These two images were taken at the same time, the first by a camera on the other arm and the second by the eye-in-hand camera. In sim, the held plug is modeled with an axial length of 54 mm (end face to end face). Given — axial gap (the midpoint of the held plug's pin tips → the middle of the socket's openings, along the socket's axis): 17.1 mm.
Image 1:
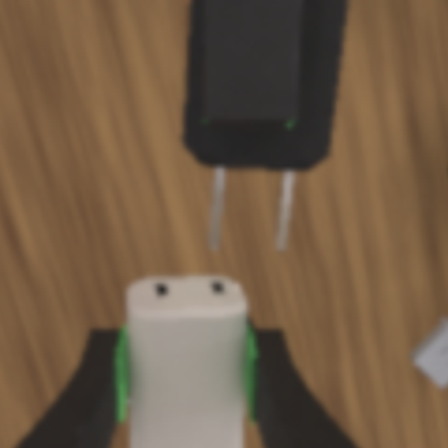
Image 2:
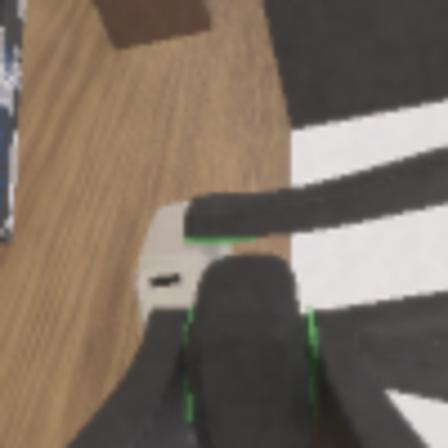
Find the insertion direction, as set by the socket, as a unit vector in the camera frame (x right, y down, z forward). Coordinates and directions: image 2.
[-0.01, -0.31, 0.95]

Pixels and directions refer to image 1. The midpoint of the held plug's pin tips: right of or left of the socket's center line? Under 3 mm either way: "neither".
right

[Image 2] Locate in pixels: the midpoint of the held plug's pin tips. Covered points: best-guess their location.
[252, 287]

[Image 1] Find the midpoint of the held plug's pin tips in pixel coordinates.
[245, 245]

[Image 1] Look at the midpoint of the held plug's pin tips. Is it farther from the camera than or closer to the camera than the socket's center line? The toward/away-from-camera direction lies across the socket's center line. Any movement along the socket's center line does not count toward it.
closer

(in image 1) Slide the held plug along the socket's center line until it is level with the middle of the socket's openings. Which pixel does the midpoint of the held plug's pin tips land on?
[242, 326]

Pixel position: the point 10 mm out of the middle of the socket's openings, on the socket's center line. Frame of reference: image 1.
[190, 246]

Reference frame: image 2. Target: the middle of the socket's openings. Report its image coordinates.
[170, 305]

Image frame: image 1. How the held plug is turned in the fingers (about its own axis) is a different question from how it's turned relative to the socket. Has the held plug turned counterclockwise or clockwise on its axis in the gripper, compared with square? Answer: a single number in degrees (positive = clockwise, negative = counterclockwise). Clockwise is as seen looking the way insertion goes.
-7

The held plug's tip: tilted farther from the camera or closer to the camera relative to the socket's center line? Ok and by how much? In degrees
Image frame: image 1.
0°

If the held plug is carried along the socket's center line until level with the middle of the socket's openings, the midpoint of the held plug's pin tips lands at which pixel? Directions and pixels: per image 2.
[252, 259]

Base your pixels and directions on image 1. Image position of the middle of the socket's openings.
[189, 288]

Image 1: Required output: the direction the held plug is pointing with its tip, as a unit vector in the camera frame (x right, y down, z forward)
[-0.06, 0.94, 0.34]

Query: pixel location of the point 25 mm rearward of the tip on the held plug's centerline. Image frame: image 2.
[250, 329]

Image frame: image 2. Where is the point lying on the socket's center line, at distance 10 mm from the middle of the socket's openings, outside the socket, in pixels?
[166, 322]

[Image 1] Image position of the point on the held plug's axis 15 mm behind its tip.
[252, 169]

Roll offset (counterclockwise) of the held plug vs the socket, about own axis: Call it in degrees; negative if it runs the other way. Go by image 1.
-3

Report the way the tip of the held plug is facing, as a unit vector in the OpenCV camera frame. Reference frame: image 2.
[-0.01, -0.25, 0.97]

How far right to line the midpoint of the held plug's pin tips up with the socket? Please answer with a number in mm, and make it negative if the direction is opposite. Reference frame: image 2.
-17.8

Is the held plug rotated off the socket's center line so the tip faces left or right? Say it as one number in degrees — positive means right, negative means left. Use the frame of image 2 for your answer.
1

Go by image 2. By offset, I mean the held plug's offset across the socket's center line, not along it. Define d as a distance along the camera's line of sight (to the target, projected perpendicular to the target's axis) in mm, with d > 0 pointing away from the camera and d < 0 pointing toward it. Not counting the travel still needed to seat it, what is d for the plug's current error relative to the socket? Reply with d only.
-13.9
